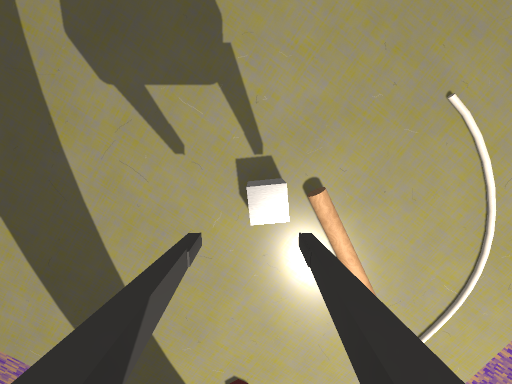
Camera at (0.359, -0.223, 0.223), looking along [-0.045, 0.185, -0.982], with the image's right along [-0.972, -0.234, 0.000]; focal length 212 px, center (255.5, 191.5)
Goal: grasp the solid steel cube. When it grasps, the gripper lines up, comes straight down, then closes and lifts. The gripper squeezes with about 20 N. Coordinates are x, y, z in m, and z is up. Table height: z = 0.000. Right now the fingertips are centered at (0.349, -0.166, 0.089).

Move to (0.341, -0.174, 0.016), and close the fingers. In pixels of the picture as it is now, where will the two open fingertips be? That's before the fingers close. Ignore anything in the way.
(230, 203) and (294, 203)

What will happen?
It's held firmly, and lifts cleanly.
